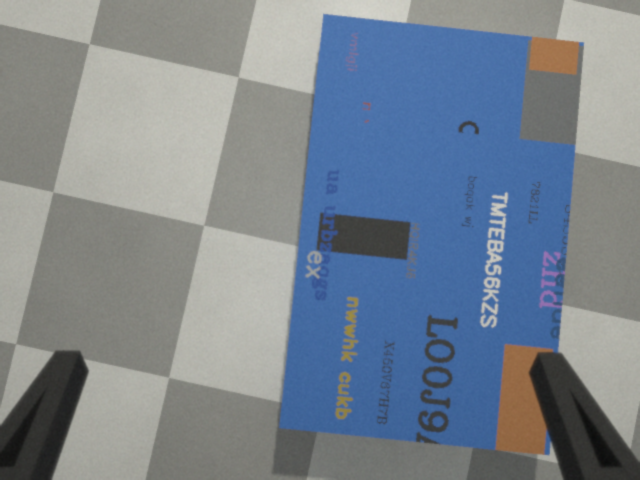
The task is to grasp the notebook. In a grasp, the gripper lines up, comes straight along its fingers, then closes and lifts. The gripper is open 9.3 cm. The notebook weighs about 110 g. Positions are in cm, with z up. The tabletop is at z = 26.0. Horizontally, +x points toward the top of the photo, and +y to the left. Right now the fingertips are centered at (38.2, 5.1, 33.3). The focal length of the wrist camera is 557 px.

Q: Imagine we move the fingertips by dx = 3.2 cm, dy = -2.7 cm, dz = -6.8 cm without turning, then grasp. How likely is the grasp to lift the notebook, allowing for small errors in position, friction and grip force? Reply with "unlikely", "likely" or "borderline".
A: unlikely

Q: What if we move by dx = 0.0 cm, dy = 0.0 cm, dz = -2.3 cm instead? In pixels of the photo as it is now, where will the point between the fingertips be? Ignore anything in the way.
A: (309, 345)
